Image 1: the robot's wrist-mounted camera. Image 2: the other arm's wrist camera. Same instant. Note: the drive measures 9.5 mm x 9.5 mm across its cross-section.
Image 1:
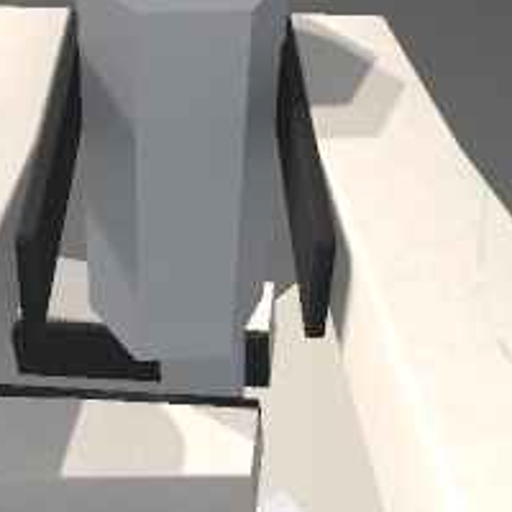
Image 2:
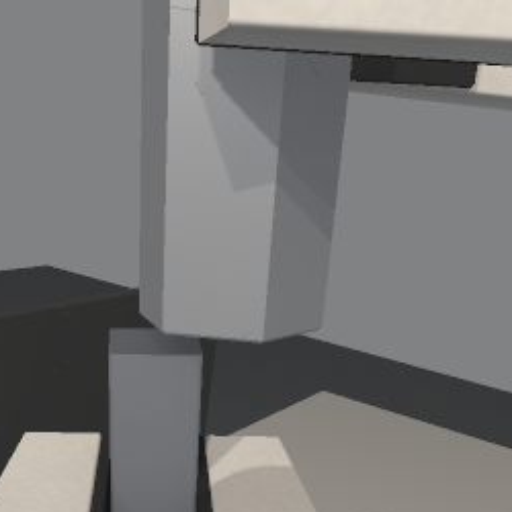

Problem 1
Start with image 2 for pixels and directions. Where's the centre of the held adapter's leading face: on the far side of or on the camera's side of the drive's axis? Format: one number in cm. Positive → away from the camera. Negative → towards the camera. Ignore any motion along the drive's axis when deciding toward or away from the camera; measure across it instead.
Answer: -0.10
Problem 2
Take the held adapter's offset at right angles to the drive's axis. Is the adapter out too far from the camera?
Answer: No
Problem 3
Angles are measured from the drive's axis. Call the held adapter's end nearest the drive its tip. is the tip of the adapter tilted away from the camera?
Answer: no
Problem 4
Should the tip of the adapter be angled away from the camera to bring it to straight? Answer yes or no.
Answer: yes
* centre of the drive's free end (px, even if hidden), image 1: (200, 276)
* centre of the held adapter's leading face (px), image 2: (228, 322)
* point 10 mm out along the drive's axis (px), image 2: (155, 242)
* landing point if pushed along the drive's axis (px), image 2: (226, 346)
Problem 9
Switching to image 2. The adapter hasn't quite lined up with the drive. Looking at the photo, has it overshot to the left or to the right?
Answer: It has overshot to the right.
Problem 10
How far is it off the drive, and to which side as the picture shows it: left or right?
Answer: 7.6 mm to the right
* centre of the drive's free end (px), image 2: (154, 341)
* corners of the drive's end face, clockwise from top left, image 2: (109, 328), (195, 329), (203, 355), (108, 354)
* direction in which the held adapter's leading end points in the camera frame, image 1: [-0.04, 0.87, 0.50]
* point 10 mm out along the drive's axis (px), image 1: (198, 207)
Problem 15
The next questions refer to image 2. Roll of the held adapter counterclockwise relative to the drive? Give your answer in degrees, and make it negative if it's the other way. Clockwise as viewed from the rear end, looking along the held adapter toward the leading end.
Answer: 12
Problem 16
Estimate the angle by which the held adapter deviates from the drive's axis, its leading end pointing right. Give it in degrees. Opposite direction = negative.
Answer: 0
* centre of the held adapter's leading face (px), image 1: (177, 303)
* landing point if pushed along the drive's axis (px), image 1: (178, 320)
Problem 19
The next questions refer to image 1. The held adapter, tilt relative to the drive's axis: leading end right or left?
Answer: left
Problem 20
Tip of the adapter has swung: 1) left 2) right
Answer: 1
